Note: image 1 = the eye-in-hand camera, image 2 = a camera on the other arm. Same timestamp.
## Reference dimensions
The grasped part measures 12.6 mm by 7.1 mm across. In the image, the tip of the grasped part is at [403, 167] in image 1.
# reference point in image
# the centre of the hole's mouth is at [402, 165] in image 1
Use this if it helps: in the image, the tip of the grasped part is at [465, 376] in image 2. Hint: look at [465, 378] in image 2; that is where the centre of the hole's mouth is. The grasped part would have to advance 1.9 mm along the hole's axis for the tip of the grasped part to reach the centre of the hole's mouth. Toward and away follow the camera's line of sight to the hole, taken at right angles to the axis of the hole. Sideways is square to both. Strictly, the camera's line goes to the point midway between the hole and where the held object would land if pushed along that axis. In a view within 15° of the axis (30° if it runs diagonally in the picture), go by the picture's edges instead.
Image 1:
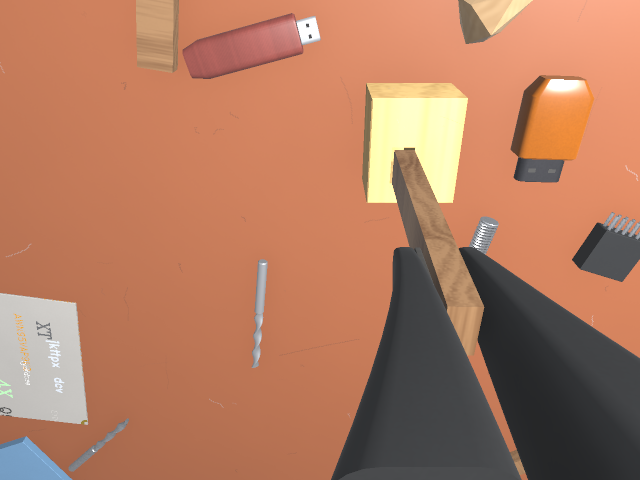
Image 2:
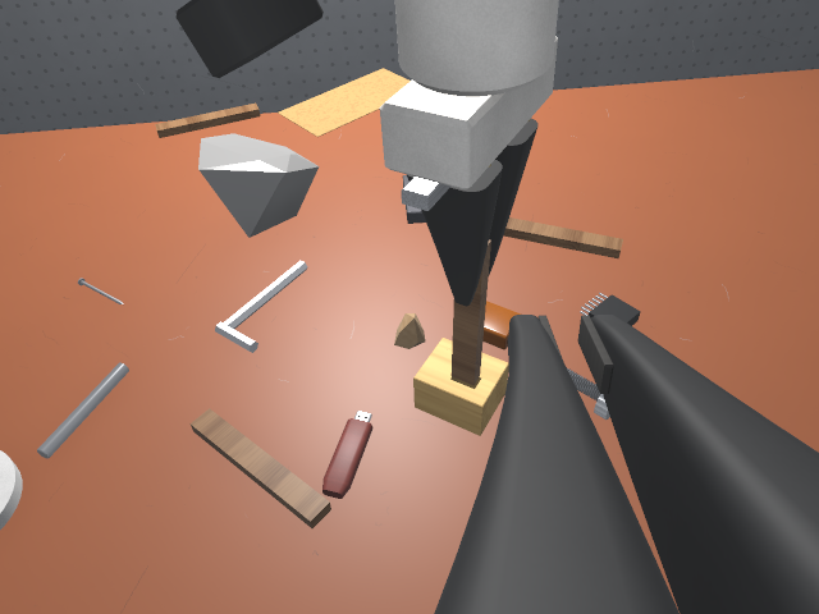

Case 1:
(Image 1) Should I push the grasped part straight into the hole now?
Yes. It's lined up and straight, so slide it straight in.
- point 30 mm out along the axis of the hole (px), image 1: [416, 200]
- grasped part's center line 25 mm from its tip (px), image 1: [413, 197]
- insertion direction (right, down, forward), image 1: [0.00, -0.49, 0.87]
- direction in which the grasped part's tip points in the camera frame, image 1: [0.01, -0.51, 0.86]
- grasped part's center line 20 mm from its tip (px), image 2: [467, 349]
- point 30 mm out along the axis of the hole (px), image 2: [467, 337]
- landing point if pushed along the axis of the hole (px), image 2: [465, 378]
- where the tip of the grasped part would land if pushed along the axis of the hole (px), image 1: [402, 165]
